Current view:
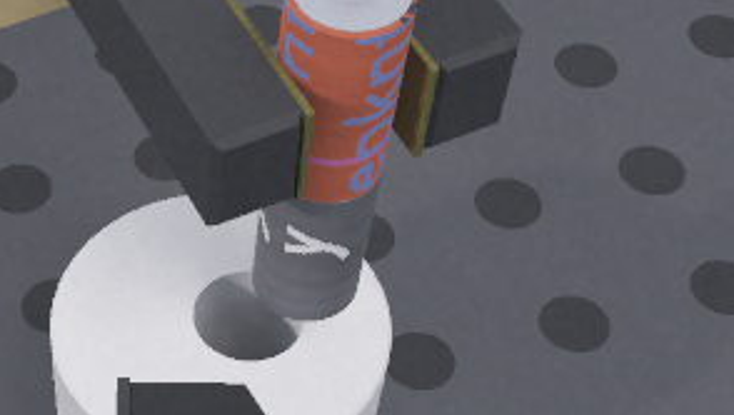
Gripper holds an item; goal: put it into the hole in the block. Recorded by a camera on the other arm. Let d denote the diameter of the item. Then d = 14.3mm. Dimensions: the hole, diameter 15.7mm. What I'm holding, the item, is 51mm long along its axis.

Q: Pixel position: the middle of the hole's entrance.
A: (248, 315)
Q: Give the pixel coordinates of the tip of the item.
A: (304, 280)
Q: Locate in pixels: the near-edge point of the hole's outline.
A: (242, 360)
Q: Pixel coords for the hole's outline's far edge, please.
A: (254, 272)
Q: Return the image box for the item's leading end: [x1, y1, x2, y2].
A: [252, 240, 357, 322]
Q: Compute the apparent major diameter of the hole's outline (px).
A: 112 px
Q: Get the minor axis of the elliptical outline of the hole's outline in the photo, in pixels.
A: 89 px
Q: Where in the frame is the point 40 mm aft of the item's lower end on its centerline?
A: (340, 59)
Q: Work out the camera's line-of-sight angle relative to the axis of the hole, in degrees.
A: 37.0 degrees
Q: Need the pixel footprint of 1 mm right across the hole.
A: 7.1
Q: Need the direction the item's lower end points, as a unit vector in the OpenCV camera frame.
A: [0.02, 0.55, 0.84]
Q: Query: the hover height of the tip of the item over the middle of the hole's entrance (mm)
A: 8.6 mm
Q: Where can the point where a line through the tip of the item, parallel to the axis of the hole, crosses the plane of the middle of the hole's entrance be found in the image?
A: (299, 319)
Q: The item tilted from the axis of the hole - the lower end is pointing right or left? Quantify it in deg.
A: left, 0.7 degrees
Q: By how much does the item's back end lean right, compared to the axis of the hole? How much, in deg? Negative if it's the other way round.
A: 0.7
